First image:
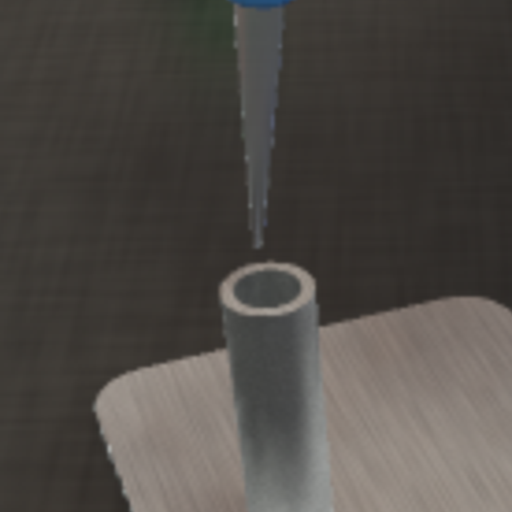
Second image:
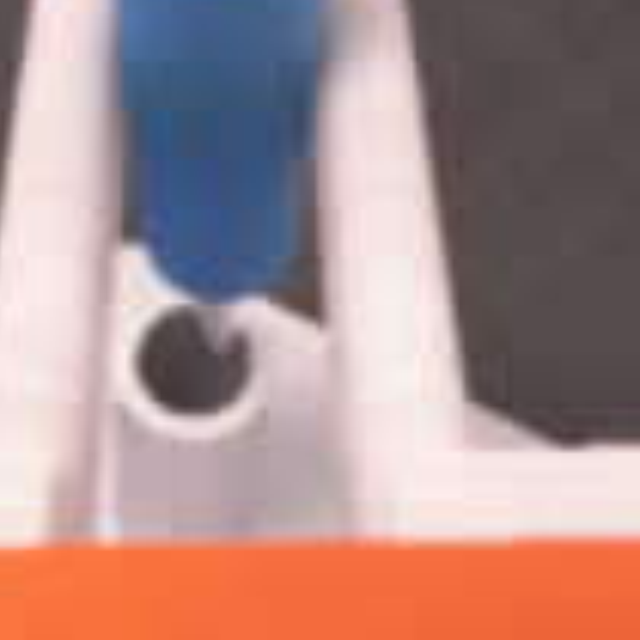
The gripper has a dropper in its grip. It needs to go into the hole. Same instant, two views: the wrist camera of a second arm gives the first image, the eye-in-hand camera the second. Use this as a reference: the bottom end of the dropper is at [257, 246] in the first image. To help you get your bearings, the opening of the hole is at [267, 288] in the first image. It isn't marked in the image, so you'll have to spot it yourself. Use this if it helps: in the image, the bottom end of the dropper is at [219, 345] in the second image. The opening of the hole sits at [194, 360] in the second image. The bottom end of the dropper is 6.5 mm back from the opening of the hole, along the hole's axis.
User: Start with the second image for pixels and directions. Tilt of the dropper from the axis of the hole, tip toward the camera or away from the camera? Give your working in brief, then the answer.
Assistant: If it were straight, the dropper would be seen about 18° from end-on
It's seen about 12° from end-on
Its back end leans 18 - 12 = 6° toward the camera, so its tip points away from the camera
Final answer: away
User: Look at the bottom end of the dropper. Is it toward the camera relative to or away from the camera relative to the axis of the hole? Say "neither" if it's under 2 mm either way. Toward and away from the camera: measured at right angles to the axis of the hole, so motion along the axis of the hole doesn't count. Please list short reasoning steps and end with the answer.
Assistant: The second image: tip at [219, 345], hole at [194, 360]
The first image: tip at [257, 246], hole at [267, 288]
Let g be the gap along the axis, d the offset away from the second image's camera, and s the offset to the right in the second image
s ≈ 2.1 mm
In the second image it looks 1.5 mm out along the axis: 0.3 g + 0.95 d - 0.01 s = 1.5
In the first image it looks 6.5 mm out along the axis: 0.83 g - 0.32 d + 0.45 s = 6.5
Solving: g = 6.5 mm, d = -0.5 mm
Final answer: neither
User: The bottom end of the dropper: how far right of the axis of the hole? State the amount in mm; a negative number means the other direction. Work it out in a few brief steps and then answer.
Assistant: Tip at [219, 345], hole at [194, 360]
Gap along the axis ≈ 6.5 mm
Pushed straight in, it lands at [217, 367]
Its miss has a component of 23.5 px right
Scale that way ≈ 11.2 px/mm
Offset = 23.5 / 11.2 = 2.1 mm
Final answer: 2.1
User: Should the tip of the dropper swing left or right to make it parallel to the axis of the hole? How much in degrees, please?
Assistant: left, 1°
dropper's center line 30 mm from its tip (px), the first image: [258, 59]
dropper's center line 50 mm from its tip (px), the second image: [219, 192]
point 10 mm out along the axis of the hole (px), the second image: [197, 325]
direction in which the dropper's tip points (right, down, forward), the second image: [-0.07, 0.30, 0.95]
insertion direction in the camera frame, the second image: [-0.10, 0.40, 0.91]
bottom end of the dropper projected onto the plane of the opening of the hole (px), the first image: [261, 282]
